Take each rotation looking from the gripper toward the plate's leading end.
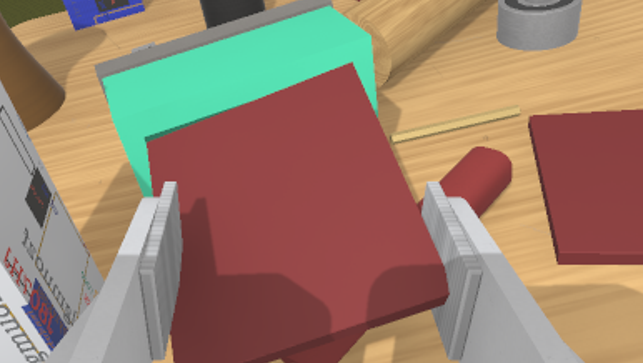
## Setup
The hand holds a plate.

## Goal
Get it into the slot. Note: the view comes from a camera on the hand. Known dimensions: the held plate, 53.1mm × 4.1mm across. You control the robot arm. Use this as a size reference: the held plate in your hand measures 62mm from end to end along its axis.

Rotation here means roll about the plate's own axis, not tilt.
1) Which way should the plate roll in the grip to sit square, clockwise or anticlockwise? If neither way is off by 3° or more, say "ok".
clockwise
